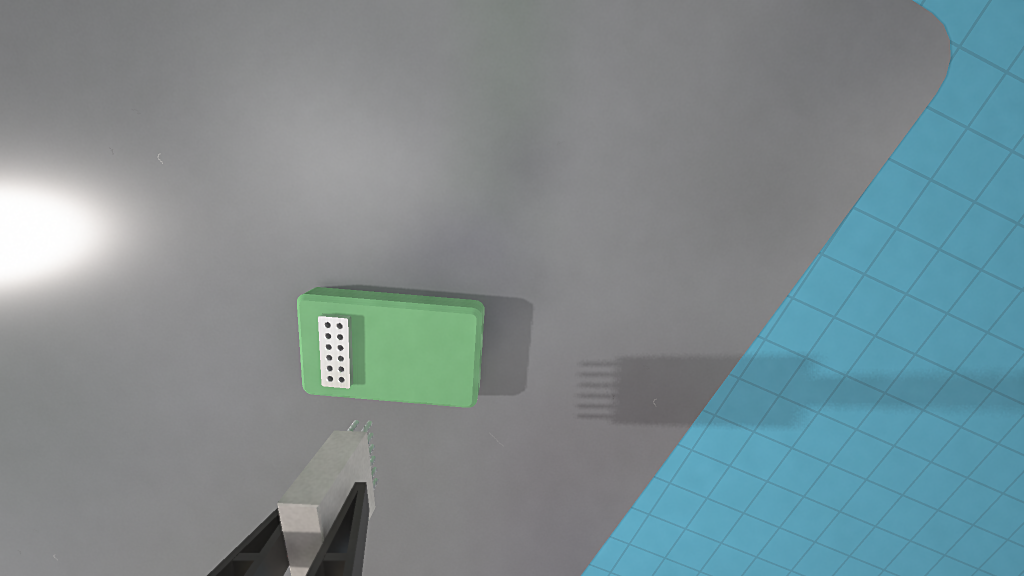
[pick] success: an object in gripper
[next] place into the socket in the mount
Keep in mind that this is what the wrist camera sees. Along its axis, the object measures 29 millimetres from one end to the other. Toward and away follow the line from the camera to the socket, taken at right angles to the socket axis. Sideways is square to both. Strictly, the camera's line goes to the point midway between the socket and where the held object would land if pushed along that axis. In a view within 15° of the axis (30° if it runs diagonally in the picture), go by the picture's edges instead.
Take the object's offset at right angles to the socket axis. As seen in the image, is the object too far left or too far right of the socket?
Too far right
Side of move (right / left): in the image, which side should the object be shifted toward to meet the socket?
Left
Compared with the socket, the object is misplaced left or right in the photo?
Right
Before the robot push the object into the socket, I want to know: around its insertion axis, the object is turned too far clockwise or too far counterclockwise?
Too far counterclockwise
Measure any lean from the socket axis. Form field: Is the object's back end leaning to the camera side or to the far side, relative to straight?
The back end leans 2° to the far side.
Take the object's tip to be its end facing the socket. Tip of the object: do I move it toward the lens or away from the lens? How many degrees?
Away from the lens, 2°
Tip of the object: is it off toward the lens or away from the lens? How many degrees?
Toward the lens, 2°
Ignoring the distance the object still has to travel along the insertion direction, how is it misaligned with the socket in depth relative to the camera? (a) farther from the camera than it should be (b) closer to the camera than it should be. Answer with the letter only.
a
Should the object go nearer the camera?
Yes
